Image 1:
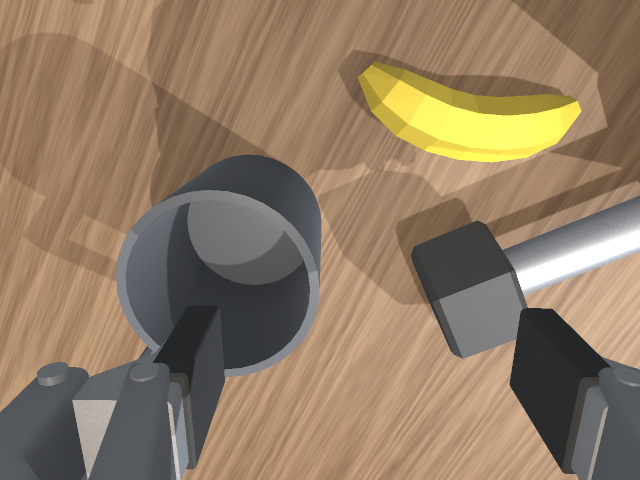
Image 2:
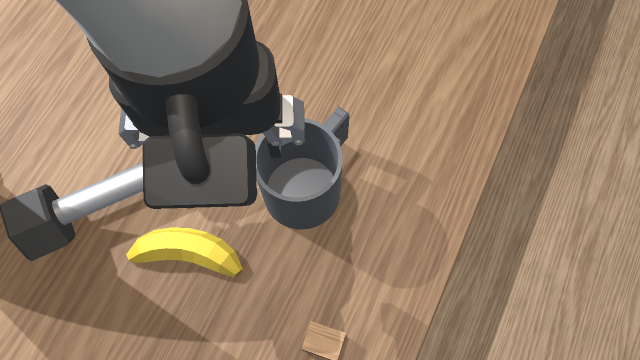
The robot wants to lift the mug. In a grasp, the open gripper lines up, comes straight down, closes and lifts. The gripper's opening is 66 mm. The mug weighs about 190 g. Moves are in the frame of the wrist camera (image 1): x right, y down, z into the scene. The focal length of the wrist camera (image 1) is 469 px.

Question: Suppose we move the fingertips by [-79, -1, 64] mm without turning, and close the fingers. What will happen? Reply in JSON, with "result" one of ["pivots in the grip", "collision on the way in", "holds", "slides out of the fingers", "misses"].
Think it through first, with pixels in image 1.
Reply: Open fingertips: [42, 302] and [223, 303]
Their height above the table: 86 mm
Way in: clear.
Between the pads: nothing. They close 2 mm short of it.
Answer: {"result": "misses"}
